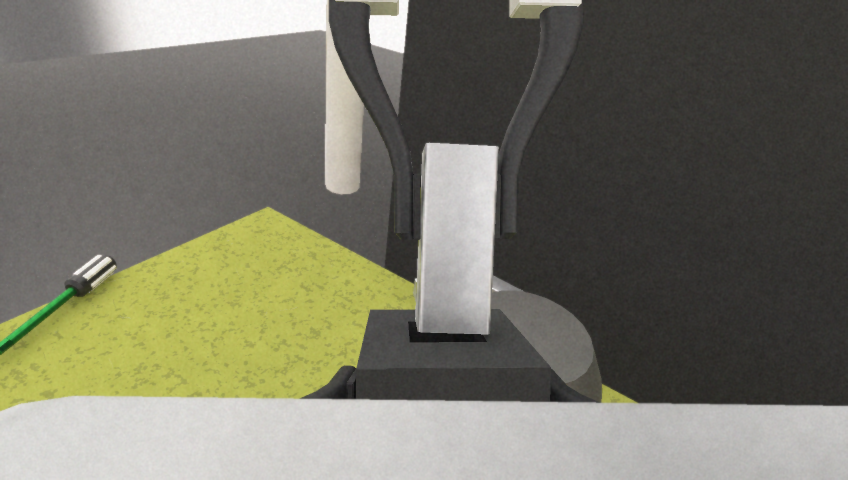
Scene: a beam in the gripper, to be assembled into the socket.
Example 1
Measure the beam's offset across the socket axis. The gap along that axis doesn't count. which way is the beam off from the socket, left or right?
right
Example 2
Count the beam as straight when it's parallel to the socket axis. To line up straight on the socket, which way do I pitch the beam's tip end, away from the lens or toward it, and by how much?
Away from the lens, 4°
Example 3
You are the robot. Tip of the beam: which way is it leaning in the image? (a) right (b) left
b
